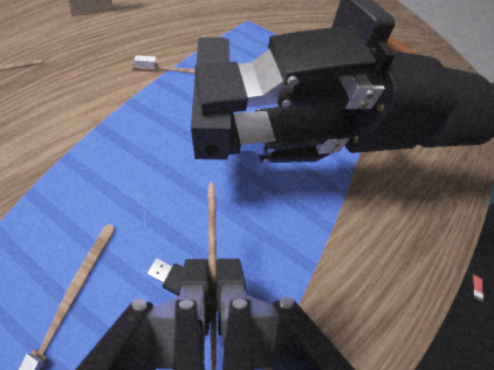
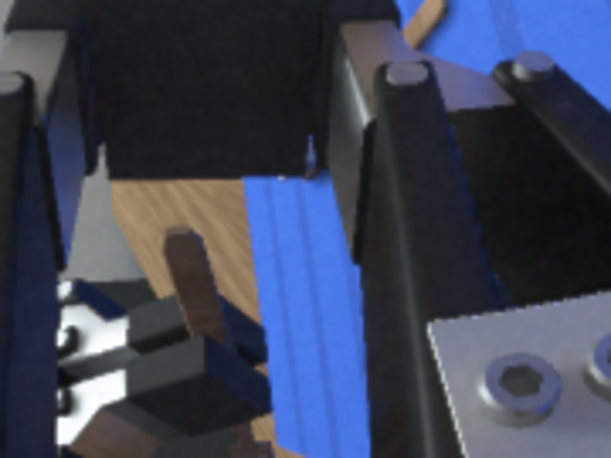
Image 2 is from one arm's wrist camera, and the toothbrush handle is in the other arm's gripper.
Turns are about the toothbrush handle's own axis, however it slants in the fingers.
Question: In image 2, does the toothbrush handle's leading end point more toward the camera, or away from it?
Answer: toward
